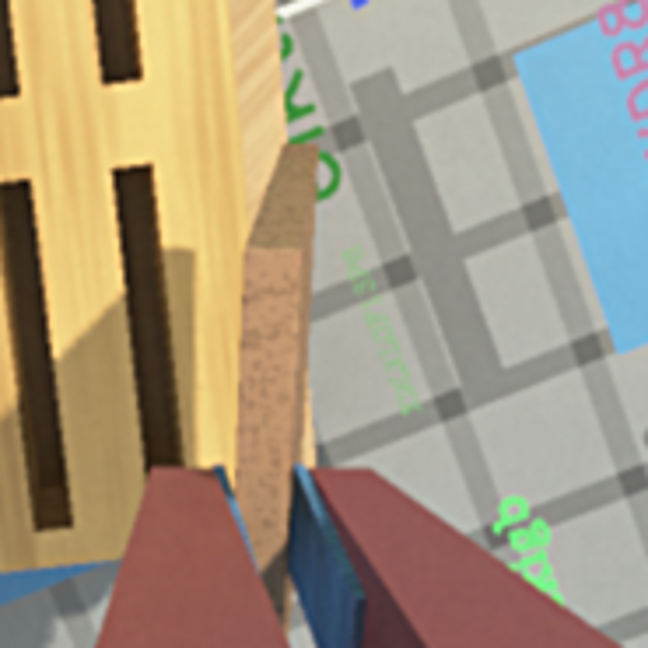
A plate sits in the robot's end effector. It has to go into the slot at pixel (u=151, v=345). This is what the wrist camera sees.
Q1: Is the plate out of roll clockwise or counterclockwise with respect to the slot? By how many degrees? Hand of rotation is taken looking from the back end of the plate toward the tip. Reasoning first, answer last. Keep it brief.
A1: Across its tip, its midline runs from (273, 343) to (308, 345)
Matched to the slot, that would run from (273, 346) to (308, 342)
So it's rolled about 8° clockwise
Answer: 8° clockwise
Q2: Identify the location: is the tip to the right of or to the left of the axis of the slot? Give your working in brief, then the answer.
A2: Tip at (291, 344), slot at (151, 345)
Gap along the axis ≈ 35.3 mm
Pushed straight in, it lands at (265, 317)
Its miss has a component of 113.5 px right
Scale that way ≈ 6.17 px/mm
Offset = 113.5 / 6.17 = 18.4 mm
Answer: Right
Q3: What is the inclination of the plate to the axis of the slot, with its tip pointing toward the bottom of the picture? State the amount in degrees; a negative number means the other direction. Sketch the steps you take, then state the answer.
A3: Tip at (291, 344)
50 mm back along its center line: (276, 436)
If it were straight, that would be at (343, 399)
The difference has a component of 38.3 px toward the bottom of the picture
At about 8.68 px/mm, that's 38.3 / 8.68 = 4.4 mm
Its back end leans asin(4.4 / 50) = 5° that way, so its tip points toward the top of the picture
Answer: -5
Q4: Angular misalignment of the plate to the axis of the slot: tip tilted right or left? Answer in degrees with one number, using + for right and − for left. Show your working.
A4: Tip at (291, 344)
50 mm back along its center line: (276, 436)
If it were straight, that would be at (343, 399)
The difference has a component of 63.9 px left
At about 8.81 px/mm, that's 63.9 / 8.81 = 7.3 mm
Its back end leans asin(7.3 / 50) = 8° that way, so its tip points right
Answer: 8
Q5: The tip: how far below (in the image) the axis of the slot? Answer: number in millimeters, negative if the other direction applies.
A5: -4.6
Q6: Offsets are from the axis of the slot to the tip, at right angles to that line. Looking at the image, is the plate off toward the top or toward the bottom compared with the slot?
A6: It's off toward the top of the image.
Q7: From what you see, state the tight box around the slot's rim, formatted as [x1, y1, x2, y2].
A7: [110, 162, 190, 519]
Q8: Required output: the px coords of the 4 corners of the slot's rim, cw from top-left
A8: (110, 167), (153, 162), (190, 514), (149, 519)
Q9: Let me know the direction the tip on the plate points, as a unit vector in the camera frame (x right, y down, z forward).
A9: [0.17, -0.31, 0.94]
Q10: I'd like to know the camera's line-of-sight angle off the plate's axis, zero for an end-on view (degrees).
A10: 12
